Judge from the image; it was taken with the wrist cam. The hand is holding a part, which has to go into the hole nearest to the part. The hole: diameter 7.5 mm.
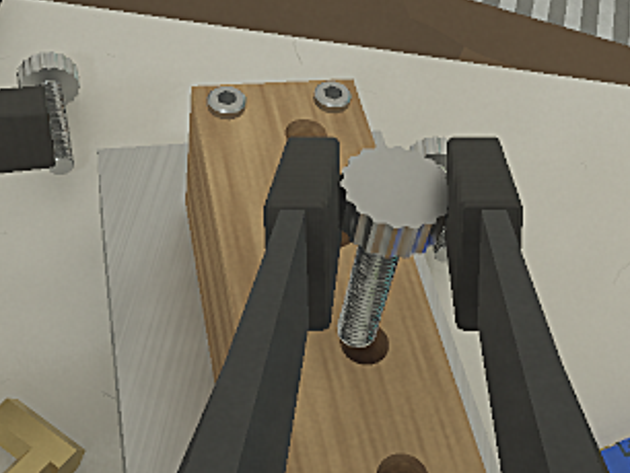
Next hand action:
Swing the part's upper end 3.2 deg nearer to the camera, pivoting on its tip. Move the part 2 mm to the right. Then push it straight in.
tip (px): (356,331)
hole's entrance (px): (364,342)
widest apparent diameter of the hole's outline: 50 px
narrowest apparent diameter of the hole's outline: 43 px
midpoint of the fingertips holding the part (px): (393,191)
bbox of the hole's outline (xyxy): [340, 321, 389, 365]
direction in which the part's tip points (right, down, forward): [-0.19, 0.71, 0.68]
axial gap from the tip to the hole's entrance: 3 mm
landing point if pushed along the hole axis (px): (352,341)
